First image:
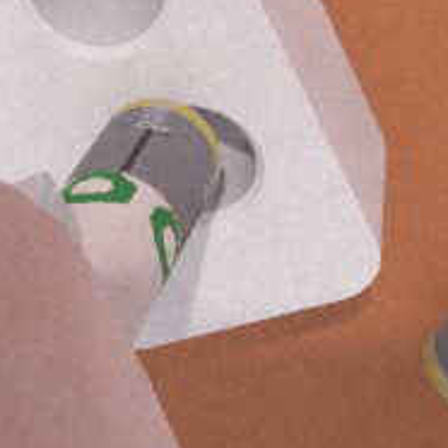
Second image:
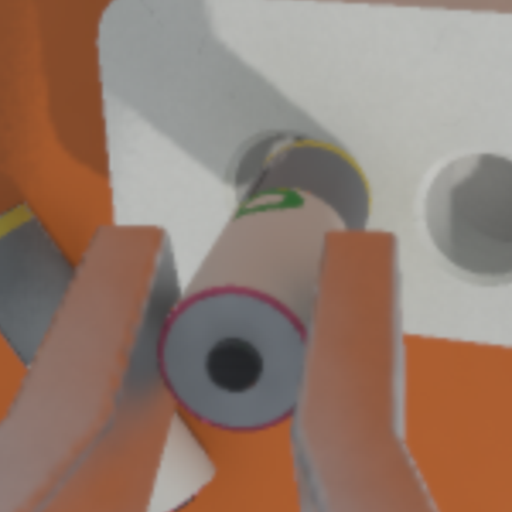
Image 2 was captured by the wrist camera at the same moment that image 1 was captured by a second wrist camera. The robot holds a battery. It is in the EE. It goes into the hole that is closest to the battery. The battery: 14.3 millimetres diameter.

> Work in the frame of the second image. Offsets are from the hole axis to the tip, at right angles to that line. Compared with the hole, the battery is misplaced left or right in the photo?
Right
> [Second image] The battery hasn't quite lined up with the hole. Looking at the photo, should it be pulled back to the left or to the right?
It should be pulled back to the left.
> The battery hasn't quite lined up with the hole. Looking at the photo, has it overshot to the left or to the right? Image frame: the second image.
It has overshot to the right.
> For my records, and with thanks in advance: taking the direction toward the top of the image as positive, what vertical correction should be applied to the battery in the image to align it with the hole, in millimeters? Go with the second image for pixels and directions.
-1 mm
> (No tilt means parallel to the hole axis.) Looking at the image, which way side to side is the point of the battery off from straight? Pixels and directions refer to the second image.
Left
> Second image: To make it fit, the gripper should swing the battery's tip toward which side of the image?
Right
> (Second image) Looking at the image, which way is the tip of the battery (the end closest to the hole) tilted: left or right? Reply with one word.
left
